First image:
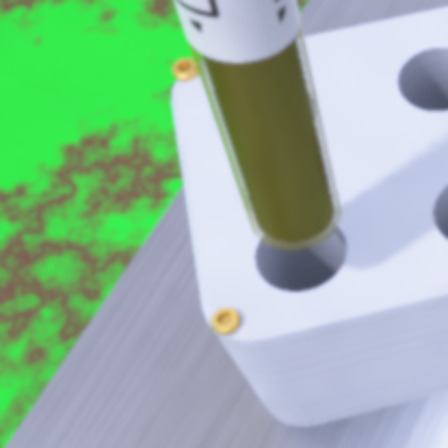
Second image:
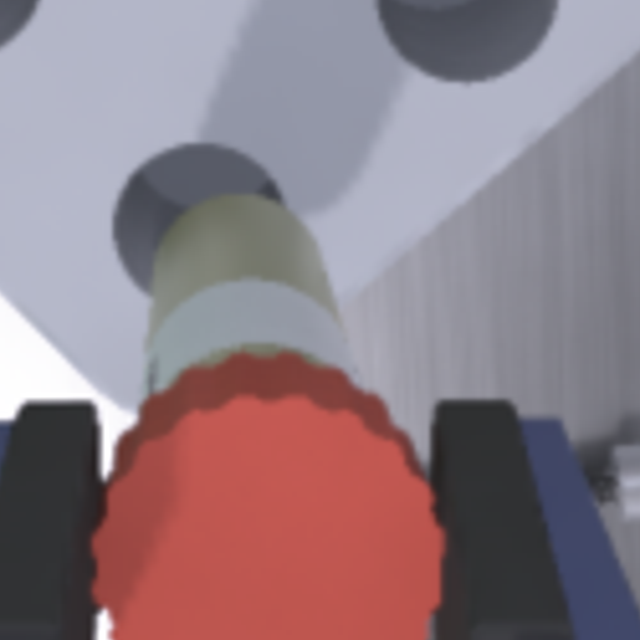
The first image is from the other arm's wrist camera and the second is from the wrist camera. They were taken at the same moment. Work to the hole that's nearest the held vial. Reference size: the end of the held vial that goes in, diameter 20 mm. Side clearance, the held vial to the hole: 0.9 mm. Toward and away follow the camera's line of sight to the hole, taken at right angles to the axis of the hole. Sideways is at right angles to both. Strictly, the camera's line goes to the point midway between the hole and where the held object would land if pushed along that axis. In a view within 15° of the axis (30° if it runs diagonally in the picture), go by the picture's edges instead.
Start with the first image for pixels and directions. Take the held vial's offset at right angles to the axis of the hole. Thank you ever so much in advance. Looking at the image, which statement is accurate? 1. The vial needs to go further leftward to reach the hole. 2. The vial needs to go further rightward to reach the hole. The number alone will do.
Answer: 1

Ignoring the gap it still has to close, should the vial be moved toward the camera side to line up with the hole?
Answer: No

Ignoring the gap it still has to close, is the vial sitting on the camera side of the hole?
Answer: Yes

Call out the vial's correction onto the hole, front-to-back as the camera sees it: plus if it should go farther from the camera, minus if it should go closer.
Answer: +4 mm

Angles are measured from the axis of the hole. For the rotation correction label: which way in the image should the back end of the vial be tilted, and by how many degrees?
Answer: Left, 6°

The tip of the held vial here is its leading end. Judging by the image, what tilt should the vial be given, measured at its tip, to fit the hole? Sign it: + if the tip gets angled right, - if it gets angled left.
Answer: 6°

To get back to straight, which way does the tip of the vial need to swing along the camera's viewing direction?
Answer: Away from the camera

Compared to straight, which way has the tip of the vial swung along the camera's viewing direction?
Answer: Toward the camera
